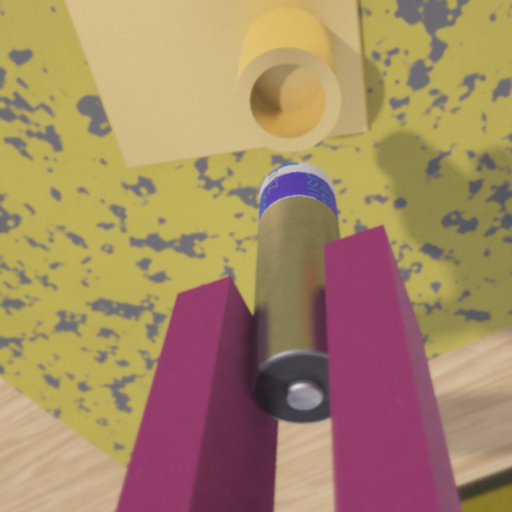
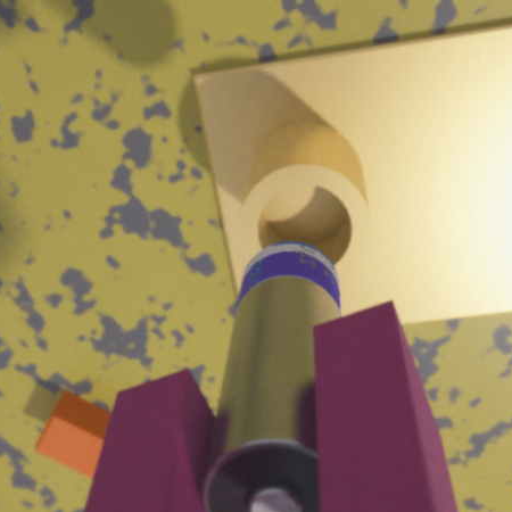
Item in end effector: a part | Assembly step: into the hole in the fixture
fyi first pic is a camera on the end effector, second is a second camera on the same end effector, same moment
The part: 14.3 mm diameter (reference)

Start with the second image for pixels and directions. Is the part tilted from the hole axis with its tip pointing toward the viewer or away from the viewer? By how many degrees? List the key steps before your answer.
Tip at (290,287)
50 mm back along its center line: (275,503)
If it were straight, that would be at (276,501)
The difference has a component of 2.1 px away from the viewer
At about 8.23 px/mm, that's 2.1 / 8.23 = 0.3 mm
Its back end leans asin(0.3 / 50) = 0° that way
Answer: 0°

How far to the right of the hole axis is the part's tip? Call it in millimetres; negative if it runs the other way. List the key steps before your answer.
Tip at (290,287), hole at (304,231)
Gap along the axis ≈ 34.4 mm
Pushed straight in, it lands at (295,209)
Its miss has a component of 10.0 px to the left
Scale that way ≈ 5.53 px/mm
Offset = 10.0 / 5.53 = 1.8 mm
Answer: -1.8

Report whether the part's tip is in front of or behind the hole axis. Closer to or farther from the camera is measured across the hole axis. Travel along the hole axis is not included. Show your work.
The second image: tip at (290,287), hole at (304,231)
The first image: tip at (297,195), hole at (287,102)
Let g be the gap along the axis, d the offset away from the second image's camera, and s the offset to the right in the second image
s ≈ -1.8 mm
In the second image it looks 8.0 mm out along the axis: 0.34 g + 0.94 d + 0.02 s = 8.0
In the first image it looks 16.7 mm out along the axis: 0.38 g - 0.93 d - 0.03 s = 16.7
Solving: g = 34.3 mm, d = -3.9 mm
Answer: in front

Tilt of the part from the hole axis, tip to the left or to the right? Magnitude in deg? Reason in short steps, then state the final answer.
Tip at (290,287)
50 mm back along its center line: (275,503)
If it were straight, that would be at (276,501)
The difference has a component of 0.6 px to the left
At about 10.46 px/mm, that's 0.6 / 10.46 = 0.1 mm
Its back end leans asin(0.1 / 50) = 0° that way
Answer: 0°
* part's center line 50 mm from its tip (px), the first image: (303,391)
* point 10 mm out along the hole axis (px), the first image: (288,121)
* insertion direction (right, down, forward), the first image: [-0.02, -0.67, 0.74]
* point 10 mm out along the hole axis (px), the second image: (304,251)
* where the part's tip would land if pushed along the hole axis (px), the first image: (295,119)

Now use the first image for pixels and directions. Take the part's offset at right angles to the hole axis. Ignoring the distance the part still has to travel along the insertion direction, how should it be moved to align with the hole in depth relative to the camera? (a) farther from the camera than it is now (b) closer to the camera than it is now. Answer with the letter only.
b

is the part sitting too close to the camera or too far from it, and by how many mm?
too far from the camera, 4.0 mm
